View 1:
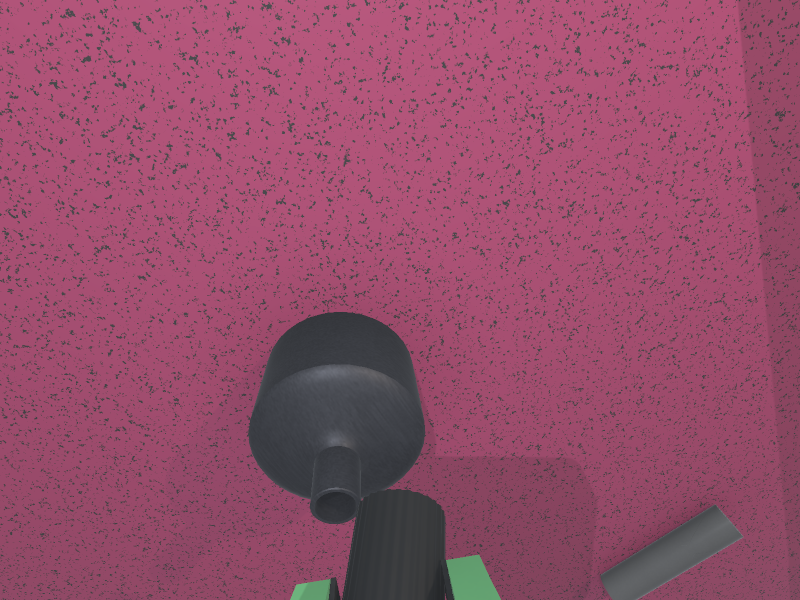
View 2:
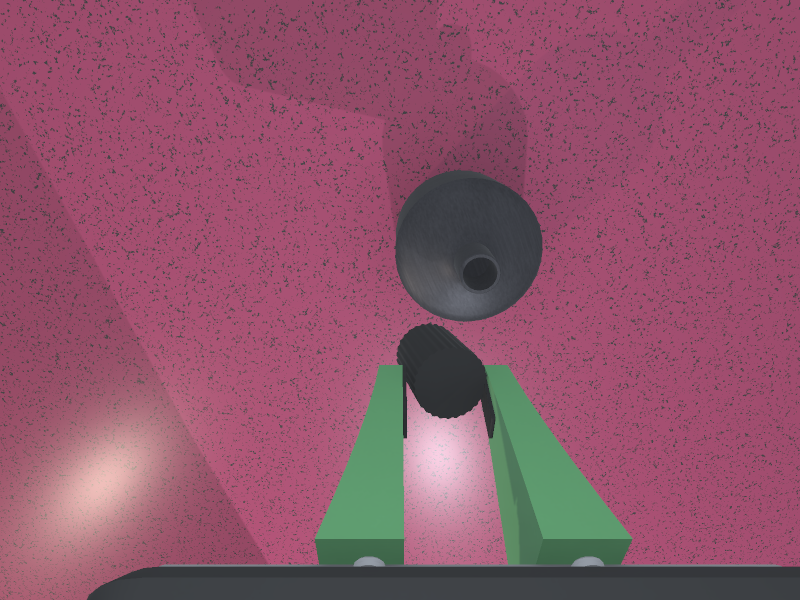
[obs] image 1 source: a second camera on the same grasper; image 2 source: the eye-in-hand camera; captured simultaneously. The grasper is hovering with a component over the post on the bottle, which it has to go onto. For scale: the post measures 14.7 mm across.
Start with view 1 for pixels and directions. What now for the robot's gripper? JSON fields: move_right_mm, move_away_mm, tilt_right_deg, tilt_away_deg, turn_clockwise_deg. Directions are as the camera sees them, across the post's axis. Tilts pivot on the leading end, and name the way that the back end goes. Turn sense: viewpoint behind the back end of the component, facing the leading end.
{"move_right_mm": -16.5, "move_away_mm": 22.2, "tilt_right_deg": 10, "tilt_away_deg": -10, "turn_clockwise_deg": 0}
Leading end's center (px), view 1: (400, 514)
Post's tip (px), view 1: (335, 507)
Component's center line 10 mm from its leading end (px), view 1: (397, 559)
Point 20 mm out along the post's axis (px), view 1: (333, 573)
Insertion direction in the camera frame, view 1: [-0.09, -0.43, 0.90]
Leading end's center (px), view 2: (427, 353)
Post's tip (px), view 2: (480, 274)
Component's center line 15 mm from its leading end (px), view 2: (439, 369)
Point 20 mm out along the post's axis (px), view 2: (490, 292)
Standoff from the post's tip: 22 mm
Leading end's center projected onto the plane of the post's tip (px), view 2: (423, 326)
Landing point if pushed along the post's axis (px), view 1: (393, 445)
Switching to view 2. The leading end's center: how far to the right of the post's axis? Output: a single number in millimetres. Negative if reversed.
-24
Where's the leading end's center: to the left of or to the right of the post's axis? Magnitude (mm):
Left, 24 mm
